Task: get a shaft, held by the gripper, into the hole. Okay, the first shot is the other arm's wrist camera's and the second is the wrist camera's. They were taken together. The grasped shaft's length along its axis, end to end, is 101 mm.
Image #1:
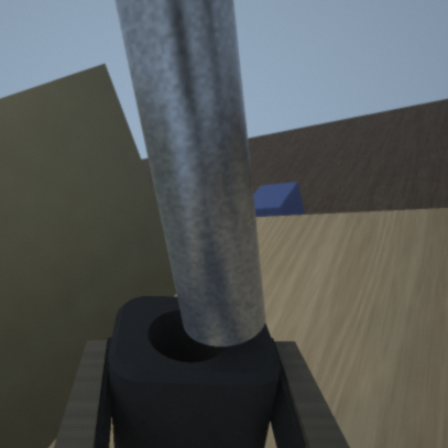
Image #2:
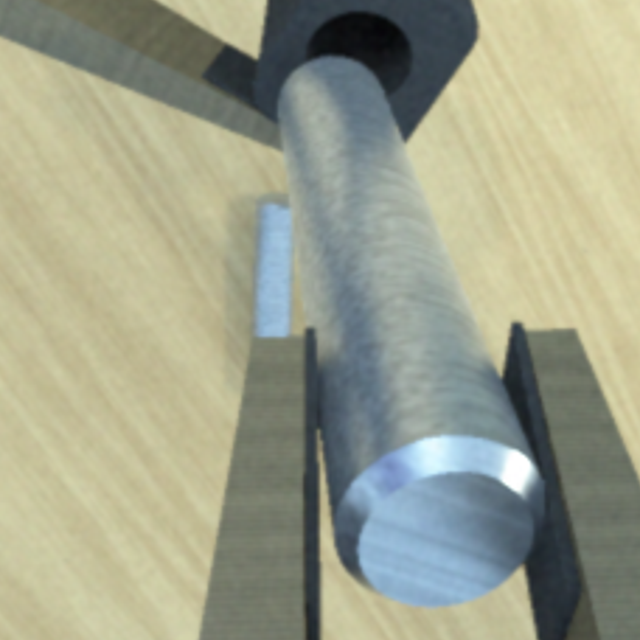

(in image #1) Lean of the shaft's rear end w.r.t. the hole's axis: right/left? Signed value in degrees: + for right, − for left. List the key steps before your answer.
Tip at [224, 324]
50 mm back along its center line: [191, 115]
If it were straight, that would be at [247, 110]
The difference has a component of 55.0 px left
At about 5.33 px/mm, that's 55.0 / 5.33 = 10.3 mm
Its rear end leans asin(10.3 / 50) = 12° that way, so its tip points right
Final answer: -12
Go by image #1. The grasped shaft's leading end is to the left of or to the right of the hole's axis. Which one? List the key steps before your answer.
Tip at [224, 324], hole at [187, 333]
Gap along the axis ≈ 4.2 mm
Pushed straight in, it lands at [223, 338]
Its miss has a component of 35.7 px right
Scale that way ≈ 4.02 px/mm
Offset = 35.7 / 4.02 = 8.9 mm
Final answer: Right
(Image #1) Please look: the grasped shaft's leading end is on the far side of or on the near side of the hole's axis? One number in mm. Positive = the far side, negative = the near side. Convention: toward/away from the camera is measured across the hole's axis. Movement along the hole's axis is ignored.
-0.1
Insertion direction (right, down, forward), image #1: [0.00, 0.90, 0.43]
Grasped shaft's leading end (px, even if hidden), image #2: [330, 103]
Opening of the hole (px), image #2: [358, 59]
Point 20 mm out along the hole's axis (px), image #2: [360, 118]
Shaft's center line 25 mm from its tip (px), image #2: [345, 162]
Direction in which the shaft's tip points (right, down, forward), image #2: [-0.11, -0.36, 0.93]
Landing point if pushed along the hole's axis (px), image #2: [330, 91]
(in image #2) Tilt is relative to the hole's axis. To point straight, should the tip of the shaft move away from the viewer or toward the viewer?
toward
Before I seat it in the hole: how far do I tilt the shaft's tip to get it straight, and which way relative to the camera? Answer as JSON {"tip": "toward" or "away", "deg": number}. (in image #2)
{"tip": "toward", "deg": 10}
